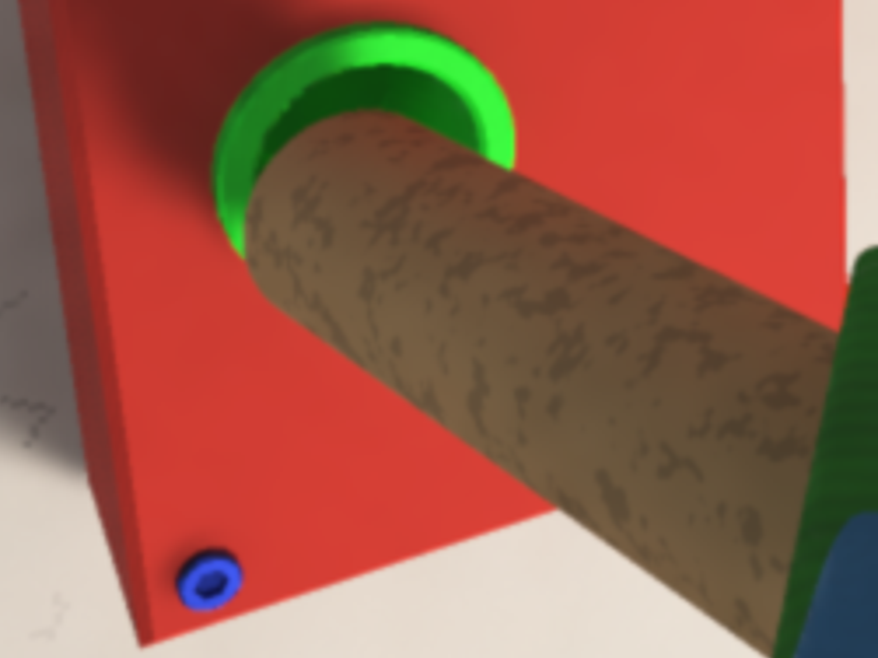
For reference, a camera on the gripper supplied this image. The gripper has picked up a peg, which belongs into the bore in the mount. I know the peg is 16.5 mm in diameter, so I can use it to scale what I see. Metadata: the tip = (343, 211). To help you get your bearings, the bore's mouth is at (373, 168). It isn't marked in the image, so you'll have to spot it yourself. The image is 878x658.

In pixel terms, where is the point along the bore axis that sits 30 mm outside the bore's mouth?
(493, 331)

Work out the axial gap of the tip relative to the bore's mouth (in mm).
6 mm

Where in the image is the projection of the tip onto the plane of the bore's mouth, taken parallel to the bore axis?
(323, 181)

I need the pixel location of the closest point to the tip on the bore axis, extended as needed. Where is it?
(394, 196)

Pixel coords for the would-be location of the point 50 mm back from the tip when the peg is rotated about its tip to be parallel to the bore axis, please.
(573, 555)

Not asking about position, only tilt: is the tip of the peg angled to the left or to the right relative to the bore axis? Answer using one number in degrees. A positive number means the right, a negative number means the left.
-11

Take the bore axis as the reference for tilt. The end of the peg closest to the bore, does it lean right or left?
It leans left.

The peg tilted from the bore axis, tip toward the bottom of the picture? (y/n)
yes
